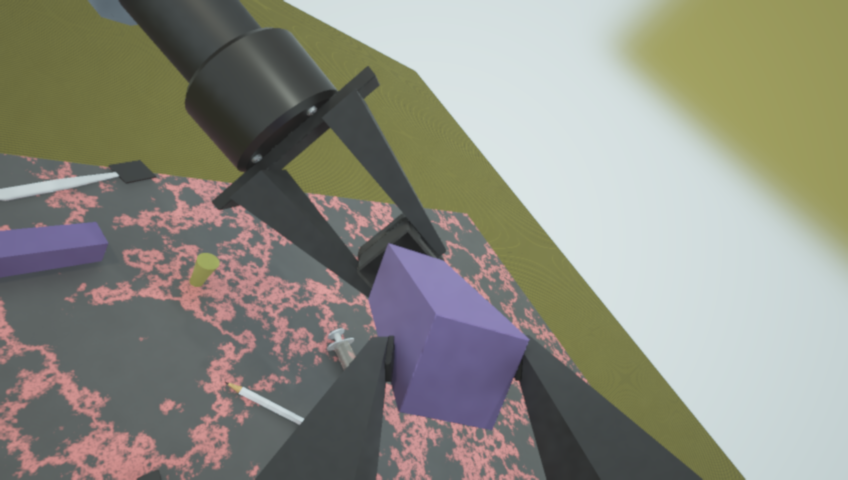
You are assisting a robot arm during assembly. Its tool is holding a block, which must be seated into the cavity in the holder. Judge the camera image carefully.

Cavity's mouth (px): x=403, y=274
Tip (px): x=406, y=280
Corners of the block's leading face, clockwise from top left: x=388, y=243, x=443, y=260, x=423, y=314, x=368, y=299
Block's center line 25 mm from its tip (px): x=417, y=298
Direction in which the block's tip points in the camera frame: [-0.22, -0.20, 0.95]
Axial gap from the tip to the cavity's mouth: 14.4 mm
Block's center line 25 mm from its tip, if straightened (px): x=409, y=301
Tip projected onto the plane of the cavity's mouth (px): x=405, y=269
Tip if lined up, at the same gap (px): x=404, y=285
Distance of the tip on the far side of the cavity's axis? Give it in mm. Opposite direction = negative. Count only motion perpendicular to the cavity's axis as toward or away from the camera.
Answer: -2.3
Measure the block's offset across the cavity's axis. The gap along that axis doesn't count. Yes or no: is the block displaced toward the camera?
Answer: Yes
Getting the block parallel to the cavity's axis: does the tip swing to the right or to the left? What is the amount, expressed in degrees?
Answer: 8° right
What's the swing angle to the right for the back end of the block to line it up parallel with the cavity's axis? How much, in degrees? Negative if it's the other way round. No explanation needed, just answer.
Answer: -8
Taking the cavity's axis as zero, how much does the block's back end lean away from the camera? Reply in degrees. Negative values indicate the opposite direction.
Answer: -3
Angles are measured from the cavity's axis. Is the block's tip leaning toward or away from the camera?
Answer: It's leaning away from the camera.
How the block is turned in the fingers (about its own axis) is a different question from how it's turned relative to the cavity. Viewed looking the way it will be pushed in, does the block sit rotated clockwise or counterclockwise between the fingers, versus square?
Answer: clockwise
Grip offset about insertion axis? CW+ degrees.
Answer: +21°
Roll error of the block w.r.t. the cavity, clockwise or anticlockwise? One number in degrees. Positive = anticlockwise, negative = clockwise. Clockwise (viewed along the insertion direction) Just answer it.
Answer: 30
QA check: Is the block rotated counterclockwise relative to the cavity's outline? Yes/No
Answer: Yes
